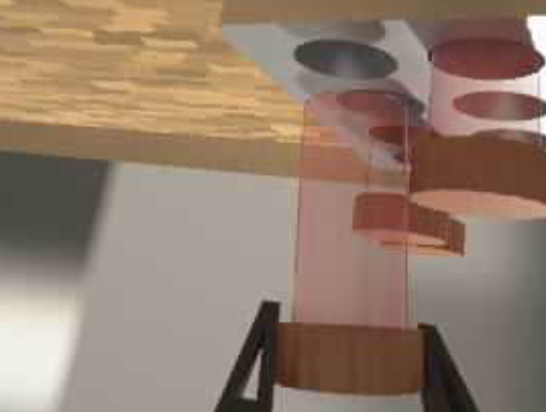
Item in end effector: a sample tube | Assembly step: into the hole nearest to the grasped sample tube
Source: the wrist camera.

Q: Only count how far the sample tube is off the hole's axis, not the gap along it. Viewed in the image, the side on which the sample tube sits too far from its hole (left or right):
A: Right
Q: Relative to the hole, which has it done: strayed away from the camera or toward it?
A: toward
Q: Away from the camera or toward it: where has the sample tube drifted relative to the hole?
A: Toward it
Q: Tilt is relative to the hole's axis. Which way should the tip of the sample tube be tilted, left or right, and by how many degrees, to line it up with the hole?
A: Right, 5 degrees
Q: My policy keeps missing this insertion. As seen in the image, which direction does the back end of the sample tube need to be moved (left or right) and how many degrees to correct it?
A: Left, 5 degrees
